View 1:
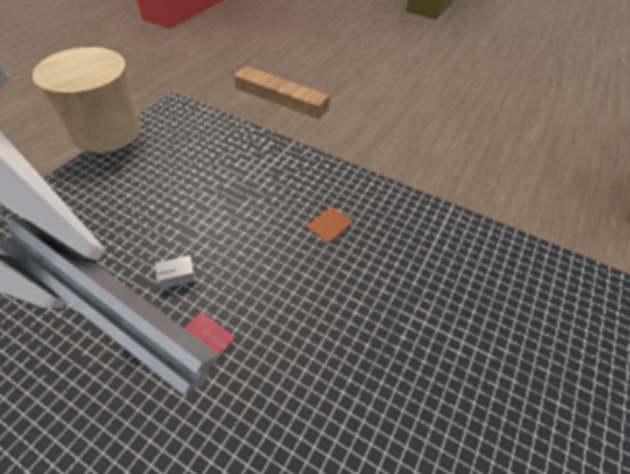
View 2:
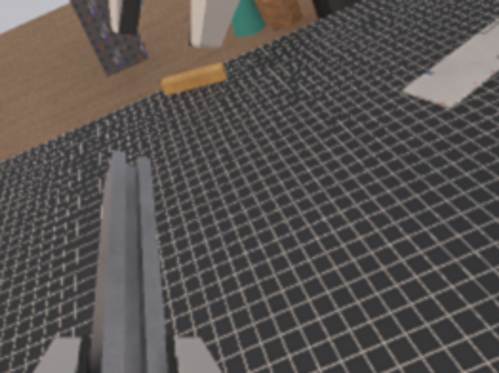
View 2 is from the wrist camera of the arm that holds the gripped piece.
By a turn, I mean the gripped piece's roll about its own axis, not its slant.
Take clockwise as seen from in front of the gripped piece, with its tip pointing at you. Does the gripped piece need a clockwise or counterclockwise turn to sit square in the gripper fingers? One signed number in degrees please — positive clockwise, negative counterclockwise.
15
